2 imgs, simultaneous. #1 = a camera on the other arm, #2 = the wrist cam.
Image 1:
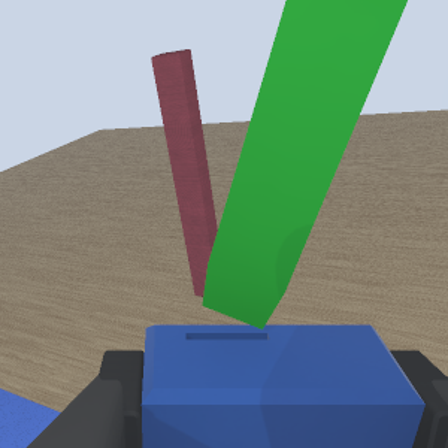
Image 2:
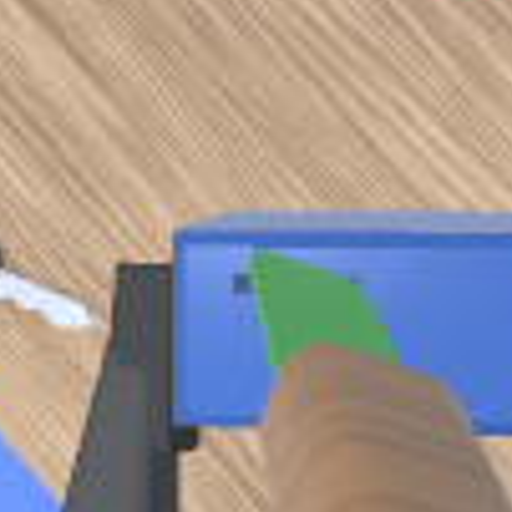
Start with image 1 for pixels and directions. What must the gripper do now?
Tilt the grasped knife's back end 12.4° to the left and 7.3° further from the camera, pivoting on its leading end. Turn it 20.6° anticlockwise, as seen from its back end. Move the grasped knife 1 mm to the left and 2 mm nearer to the camera. Then guide it straight in.
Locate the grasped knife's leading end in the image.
(232, 316)
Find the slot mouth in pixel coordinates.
(227, 336)
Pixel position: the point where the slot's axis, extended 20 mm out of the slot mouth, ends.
(235, 217)
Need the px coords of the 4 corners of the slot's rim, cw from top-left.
(185, 333), (267, 333), (269, 340), (186, 340)
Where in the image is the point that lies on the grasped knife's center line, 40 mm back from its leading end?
(326, 52)
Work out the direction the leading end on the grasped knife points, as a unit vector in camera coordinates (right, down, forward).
[-0.20, 0.76, 0.62]
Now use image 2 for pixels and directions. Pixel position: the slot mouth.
(296, 284)
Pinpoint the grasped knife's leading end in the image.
(302, 265)
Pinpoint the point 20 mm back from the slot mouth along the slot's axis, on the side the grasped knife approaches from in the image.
(271, 303)
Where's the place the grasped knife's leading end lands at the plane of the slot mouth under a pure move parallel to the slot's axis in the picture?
(305, 263)
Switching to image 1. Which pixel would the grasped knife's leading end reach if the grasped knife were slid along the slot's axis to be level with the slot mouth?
(231, 329)
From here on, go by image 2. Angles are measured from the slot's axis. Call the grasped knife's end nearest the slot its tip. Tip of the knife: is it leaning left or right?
Left.
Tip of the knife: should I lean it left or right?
Right.
